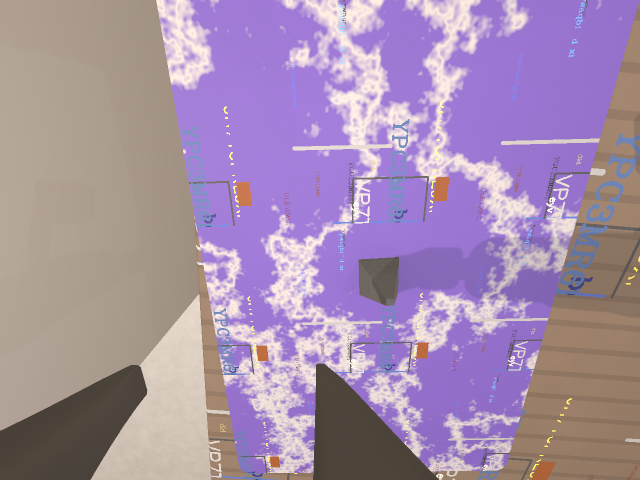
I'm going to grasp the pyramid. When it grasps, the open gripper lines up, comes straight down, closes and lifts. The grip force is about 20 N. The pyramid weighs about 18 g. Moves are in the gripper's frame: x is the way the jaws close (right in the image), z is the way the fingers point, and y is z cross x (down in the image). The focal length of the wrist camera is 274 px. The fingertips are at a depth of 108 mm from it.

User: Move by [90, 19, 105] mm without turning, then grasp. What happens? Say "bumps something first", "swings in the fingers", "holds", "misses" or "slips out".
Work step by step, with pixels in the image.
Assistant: Open fingertips: [347, 288] and [435, 287]
Their height above the table: 27 mm
Way in: clear.
The fingers overlap it by 15 mm from their tips.
Width at the pads: 16 mm
Once gripped, the pads press on it about 20° from head-on.
Weight: about 18 g
Center of mass: [381, 283], 2 mm horizontally from the middle of where it's gripped
The pads can hold that.
Answer: holds
